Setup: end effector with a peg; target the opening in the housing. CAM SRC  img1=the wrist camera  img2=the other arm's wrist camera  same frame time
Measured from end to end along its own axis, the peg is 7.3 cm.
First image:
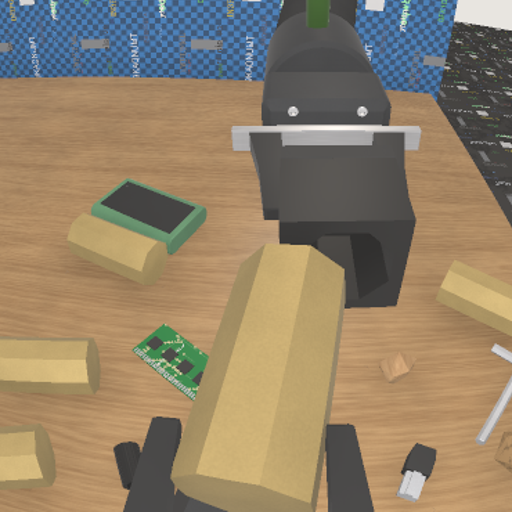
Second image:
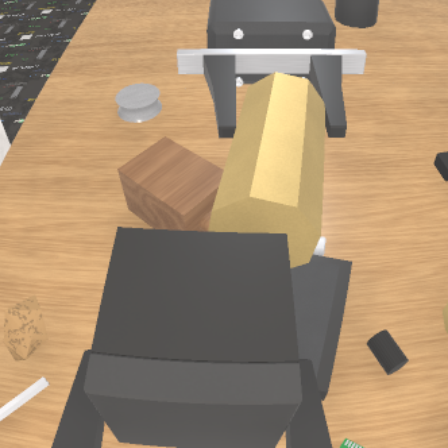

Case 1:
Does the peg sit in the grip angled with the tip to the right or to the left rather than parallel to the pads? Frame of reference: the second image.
Left
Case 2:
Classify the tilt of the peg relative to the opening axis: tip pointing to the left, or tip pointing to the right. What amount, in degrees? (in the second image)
Left, 10°
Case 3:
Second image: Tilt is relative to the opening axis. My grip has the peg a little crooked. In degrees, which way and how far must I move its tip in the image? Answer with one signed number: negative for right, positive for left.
-10°
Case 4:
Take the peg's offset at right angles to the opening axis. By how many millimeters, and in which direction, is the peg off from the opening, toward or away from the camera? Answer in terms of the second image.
5.6 mm toward the camera
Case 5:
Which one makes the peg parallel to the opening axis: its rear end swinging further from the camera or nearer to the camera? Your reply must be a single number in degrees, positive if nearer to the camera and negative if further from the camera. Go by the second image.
1
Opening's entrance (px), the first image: [343, 269]
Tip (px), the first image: [293, 281]
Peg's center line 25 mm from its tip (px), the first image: [279, 344]
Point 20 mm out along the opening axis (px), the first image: [349, 313]
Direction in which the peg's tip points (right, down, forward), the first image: [0.17, -0.58, 0.80]
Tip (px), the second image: [262, 238]
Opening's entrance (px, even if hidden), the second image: [202, 279]
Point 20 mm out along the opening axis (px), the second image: [204, 229]
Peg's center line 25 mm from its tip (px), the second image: [271, 184]
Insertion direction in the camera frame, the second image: [-0.01, 0.59, -0.81]
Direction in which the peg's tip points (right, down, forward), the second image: [-0.19, 0.57, -0.80]
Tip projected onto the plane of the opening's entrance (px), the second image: [263, 268]
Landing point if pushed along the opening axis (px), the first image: [293, 257]
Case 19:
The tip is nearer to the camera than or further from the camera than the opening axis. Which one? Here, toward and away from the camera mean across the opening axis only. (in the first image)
Nearer
